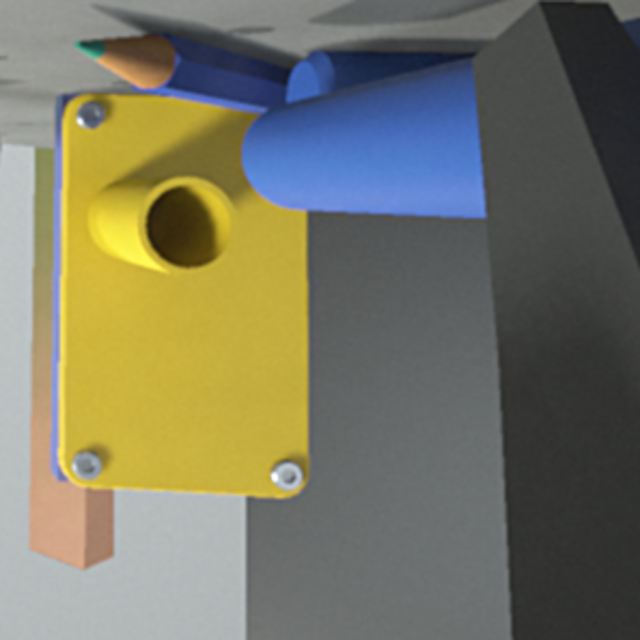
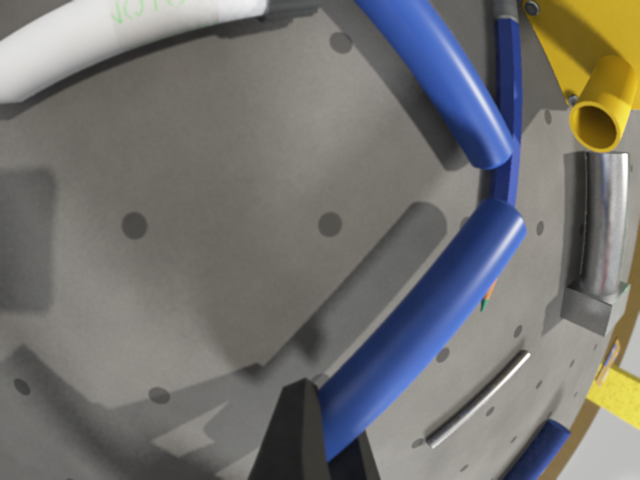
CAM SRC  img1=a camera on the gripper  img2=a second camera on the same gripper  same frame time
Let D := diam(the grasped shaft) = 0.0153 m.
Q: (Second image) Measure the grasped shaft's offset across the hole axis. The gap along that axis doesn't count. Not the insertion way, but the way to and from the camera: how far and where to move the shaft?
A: 7.9 mm closer to the camera
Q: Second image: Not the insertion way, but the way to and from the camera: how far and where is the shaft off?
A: 7.9 mm too far from the camera
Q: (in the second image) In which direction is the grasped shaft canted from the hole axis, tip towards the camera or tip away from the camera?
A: Towards
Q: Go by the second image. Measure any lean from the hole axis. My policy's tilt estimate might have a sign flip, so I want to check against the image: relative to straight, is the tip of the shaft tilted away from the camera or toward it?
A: The tip is tilted toward the camera.
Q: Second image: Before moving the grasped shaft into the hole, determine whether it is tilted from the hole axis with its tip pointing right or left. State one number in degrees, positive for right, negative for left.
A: -2
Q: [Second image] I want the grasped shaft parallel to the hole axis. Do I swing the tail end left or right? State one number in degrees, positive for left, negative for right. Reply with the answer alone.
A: 2
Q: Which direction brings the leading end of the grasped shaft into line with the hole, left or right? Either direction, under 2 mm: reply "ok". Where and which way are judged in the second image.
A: Right
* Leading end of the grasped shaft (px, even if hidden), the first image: [293, 155]
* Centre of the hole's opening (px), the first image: [187, 226]
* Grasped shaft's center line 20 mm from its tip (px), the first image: [359, 149]
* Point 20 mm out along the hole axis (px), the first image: [228, 231]
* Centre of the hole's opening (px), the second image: [594, 127]
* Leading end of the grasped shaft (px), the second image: [505, 214]
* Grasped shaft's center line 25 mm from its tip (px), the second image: [452, 287]
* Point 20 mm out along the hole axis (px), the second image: [575, 164]
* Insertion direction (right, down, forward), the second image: [0.71, -0.70, 0.10]
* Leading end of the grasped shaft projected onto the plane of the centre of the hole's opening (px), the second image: [564, 127]
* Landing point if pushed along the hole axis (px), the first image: [188, 163]
